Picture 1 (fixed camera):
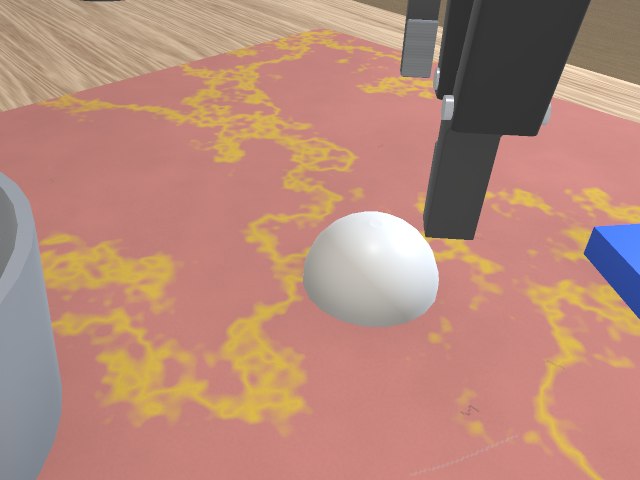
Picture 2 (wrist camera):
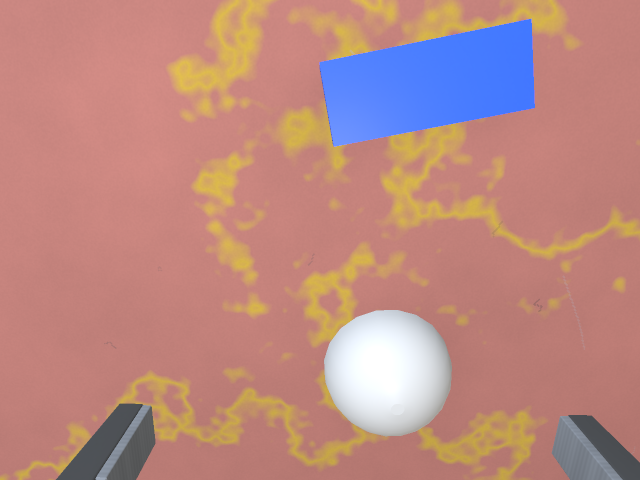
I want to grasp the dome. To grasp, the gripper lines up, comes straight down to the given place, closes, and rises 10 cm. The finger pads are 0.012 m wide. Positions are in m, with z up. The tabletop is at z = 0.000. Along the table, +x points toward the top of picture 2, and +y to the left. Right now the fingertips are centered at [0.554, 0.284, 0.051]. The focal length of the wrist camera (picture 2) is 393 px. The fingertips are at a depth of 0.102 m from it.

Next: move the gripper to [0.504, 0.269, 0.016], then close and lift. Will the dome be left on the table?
Yes

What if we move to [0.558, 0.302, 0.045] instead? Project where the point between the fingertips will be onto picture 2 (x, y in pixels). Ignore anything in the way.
[289, 398]

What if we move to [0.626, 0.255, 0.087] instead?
[638, 150]

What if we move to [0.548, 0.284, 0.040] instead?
[351, 417]

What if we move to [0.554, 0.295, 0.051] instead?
[312, 428]

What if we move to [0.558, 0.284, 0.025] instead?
[348, 357]

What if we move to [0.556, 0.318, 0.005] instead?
[253, 330]
